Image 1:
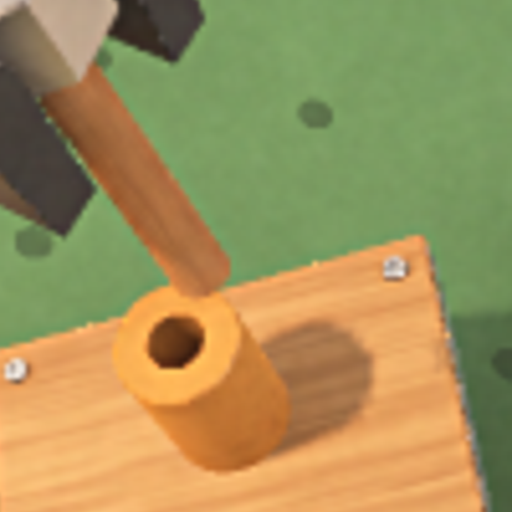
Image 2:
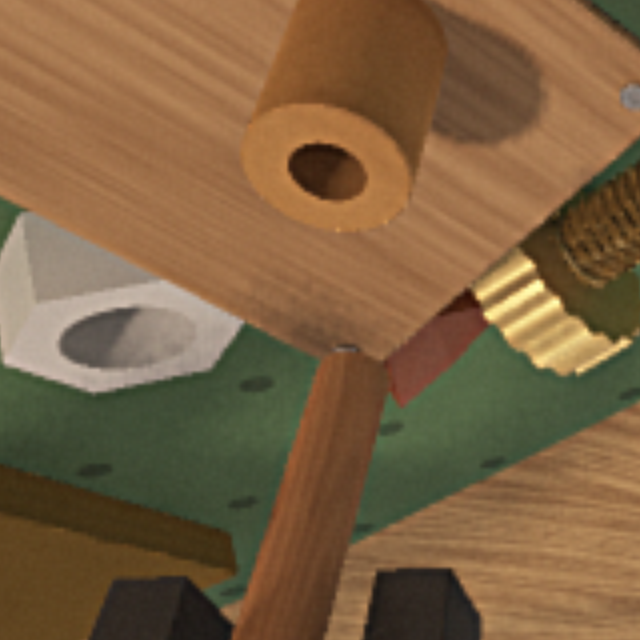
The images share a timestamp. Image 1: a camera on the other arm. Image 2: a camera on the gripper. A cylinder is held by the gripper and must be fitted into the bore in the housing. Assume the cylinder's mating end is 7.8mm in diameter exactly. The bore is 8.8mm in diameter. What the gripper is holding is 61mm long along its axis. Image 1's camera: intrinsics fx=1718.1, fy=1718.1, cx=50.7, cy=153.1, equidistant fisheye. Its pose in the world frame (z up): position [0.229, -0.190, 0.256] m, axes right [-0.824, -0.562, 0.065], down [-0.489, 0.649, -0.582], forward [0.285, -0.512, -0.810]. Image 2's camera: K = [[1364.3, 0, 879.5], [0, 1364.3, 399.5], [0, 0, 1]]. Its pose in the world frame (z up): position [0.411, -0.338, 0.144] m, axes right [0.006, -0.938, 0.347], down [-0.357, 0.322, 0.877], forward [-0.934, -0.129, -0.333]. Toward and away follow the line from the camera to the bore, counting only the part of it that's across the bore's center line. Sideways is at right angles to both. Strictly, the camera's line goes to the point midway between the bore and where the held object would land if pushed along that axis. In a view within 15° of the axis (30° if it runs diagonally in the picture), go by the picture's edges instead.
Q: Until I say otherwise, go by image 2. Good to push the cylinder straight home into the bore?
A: No. Swing the cylinder's back end 7° farther from the camera, pivoting on its tip. Shift the cylinder 9 mm left and 8 mm closer to the camera. Then guide it straight in.
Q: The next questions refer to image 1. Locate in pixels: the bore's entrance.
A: (175, 341)
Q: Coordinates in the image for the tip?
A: (202, 273)
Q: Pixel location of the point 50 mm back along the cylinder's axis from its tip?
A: (28, 27)
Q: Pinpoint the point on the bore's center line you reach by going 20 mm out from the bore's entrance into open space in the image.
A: (127, 277)
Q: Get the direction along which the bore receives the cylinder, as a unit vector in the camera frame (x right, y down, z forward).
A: [0.38, 0.51, 0.77]
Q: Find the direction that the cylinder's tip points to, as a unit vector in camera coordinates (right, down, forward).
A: [0.44, 0.58, 0.69]
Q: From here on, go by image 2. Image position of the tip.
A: (354, 377)
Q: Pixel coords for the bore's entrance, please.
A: (327, 172)
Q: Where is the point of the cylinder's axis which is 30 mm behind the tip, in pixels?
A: (295, 581)
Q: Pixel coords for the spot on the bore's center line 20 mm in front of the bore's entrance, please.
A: (289, 292)
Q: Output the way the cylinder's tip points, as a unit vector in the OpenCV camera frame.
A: [-0.10, -0.67, 0.74]
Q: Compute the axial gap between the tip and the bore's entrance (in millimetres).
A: 23 mm
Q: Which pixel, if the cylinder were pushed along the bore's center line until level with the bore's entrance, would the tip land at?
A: (389, 239)
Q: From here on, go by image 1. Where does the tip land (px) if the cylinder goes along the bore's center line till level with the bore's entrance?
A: (252, 347)
